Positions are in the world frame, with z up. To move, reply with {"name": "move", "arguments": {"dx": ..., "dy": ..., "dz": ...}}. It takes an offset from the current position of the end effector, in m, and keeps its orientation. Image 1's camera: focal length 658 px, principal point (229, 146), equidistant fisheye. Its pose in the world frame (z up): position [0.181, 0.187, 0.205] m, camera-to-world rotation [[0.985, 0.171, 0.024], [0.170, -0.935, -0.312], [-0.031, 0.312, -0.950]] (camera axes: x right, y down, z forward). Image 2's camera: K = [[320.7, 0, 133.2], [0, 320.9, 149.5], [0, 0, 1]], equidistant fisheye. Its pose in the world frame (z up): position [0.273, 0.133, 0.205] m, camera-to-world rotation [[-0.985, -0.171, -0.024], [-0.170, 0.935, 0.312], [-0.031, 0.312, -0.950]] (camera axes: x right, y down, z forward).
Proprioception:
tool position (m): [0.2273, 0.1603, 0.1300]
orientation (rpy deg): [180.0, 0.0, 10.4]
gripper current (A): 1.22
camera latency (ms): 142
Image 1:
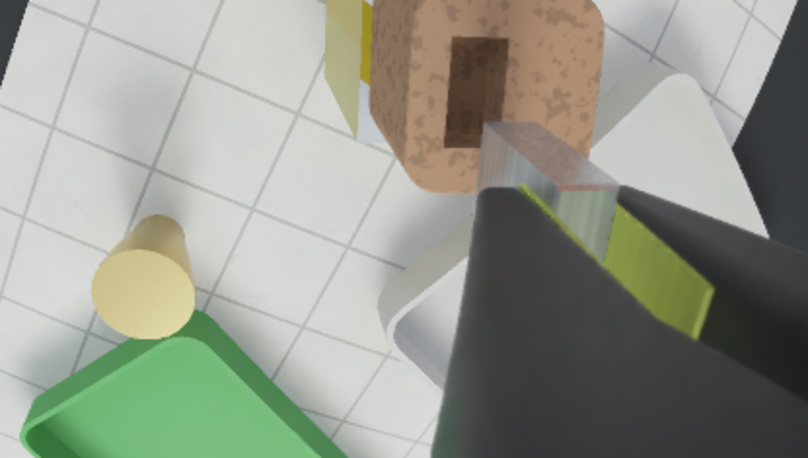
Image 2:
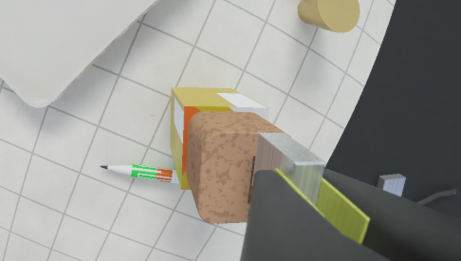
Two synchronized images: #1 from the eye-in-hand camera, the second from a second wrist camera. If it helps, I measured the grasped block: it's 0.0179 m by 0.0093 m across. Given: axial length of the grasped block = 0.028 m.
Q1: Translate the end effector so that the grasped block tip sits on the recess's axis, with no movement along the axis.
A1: {"name": "move", "arguments": {"dx": -0.0050, "dy": 0.0105, "dz": 0.0000}}

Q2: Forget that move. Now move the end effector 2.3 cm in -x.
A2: {"name": "move", "arguments": {"dx": -0.0230, "dy": 0.0000, "dz": 0.0000}}
